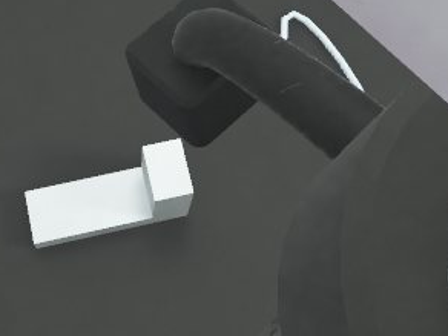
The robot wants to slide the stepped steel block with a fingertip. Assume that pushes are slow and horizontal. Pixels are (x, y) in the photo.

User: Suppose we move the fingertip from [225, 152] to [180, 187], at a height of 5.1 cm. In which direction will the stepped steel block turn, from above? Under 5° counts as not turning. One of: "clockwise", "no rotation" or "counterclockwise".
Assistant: clockwise
